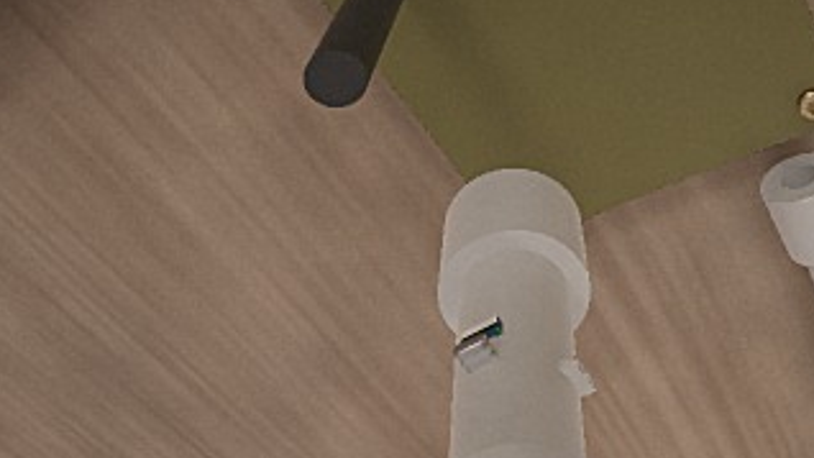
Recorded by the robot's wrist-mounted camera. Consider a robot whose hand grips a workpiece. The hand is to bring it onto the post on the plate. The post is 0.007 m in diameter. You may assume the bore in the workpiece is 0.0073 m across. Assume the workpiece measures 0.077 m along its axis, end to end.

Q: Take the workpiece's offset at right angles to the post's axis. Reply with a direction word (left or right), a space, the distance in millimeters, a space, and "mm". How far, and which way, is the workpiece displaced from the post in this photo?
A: right 22.3 mm
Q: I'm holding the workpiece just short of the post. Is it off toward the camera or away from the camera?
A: It's off away from the camera.
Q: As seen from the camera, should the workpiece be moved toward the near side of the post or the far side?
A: near
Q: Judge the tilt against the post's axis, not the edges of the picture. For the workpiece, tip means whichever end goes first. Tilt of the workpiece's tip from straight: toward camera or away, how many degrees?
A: Away, 5°
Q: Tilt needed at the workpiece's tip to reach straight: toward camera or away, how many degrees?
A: Toward, 5°
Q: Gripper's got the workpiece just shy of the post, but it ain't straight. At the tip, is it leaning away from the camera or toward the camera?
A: Away
